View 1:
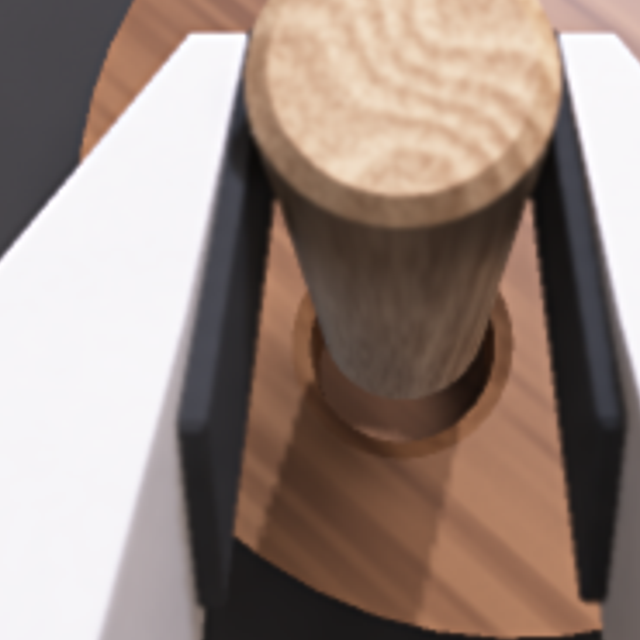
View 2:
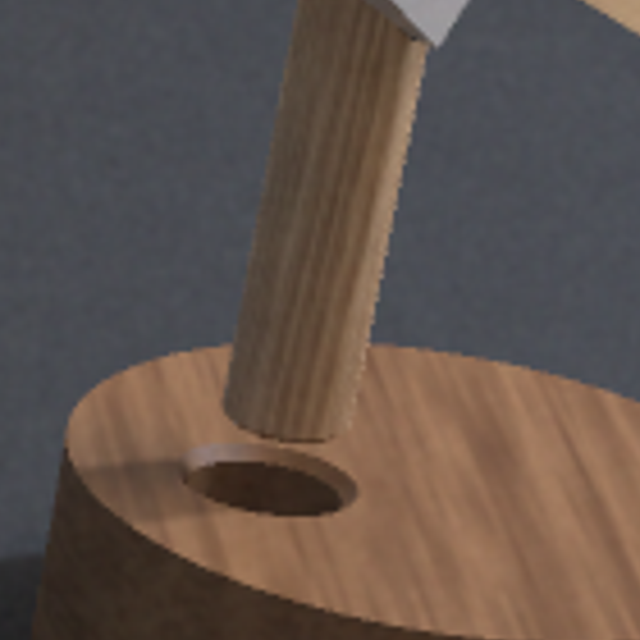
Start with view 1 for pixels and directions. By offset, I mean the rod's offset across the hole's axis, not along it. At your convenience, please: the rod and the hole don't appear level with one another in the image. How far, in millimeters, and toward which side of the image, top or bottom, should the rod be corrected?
Toward the bottom, 1.2 mm
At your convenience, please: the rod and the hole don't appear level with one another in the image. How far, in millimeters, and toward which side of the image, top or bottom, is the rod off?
Toward the top, 1.2 mm
